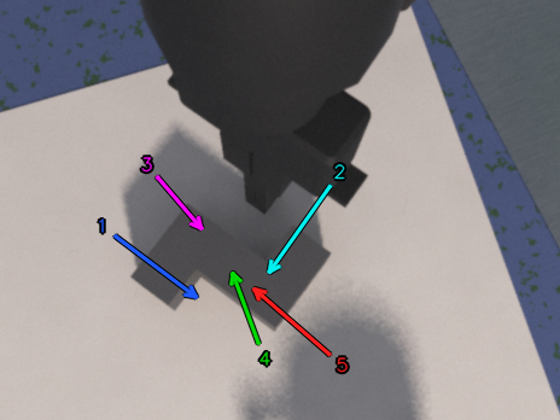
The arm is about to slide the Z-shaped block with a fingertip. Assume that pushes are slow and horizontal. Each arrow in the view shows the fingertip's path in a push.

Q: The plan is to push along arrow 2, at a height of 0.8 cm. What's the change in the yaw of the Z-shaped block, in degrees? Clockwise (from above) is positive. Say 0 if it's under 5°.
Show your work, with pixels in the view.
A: The push goes from [330, 186] to [269, 271].
In the view, it goes mostly down.
The center of mass is at [232, 269].
The push's line passes right of the center of mass.
Pushing down, right of the center of mass, turns it clockwise.
Answer: 19
